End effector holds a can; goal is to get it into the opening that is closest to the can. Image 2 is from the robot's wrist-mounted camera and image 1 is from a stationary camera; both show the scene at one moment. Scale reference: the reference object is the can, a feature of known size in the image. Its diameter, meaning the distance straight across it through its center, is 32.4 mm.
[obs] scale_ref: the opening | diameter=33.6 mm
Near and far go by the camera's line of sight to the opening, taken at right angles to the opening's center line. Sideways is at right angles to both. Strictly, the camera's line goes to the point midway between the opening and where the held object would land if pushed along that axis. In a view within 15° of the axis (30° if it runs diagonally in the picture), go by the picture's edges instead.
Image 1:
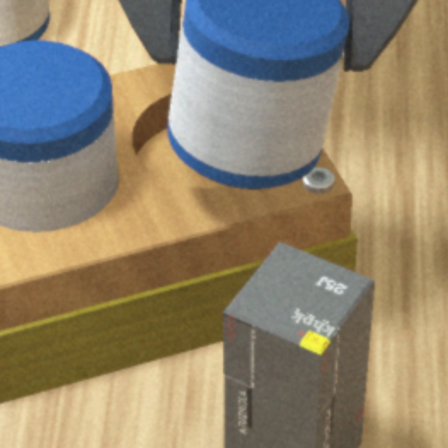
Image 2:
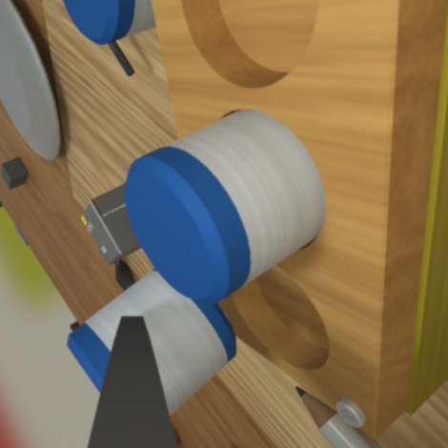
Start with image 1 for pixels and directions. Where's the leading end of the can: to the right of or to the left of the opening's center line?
Right
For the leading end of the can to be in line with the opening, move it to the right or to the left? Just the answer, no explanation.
Left
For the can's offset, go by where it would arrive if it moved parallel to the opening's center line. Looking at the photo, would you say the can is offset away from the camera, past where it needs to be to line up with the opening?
No
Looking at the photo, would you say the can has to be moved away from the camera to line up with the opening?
Yes
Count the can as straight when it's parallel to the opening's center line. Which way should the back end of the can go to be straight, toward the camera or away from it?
Toward the camera, by 3°.
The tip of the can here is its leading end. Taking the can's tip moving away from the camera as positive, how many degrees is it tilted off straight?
-3°
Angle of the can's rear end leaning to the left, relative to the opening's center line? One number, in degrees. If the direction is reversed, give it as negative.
-8
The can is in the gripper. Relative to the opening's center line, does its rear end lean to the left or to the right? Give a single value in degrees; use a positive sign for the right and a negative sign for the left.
+8
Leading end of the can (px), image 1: (243, 145)
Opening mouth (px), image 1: (207, 135)
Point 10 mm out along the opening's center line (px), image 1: (207, 100)
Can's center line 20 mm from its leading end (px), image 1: (257, 67)
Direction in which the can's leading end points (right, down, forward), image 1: [-0.11, 0.75, 0.66]
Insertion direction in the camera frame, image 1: [0.03, 0.72, 0.70]
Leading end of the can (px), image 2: (199, 306)
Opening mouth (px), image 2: (273, 311)
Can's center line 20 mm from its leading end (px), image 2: (145, 351)
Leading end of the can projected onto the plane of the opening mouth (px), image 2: (228, 287)
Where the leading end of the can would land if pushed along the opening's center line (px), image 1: (243, 184)
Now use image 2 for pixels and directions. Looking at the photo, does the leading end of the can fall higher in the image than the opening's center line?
Yes
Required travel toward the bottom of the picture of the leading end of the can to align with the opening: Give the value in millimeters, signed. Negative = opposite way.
+12.0
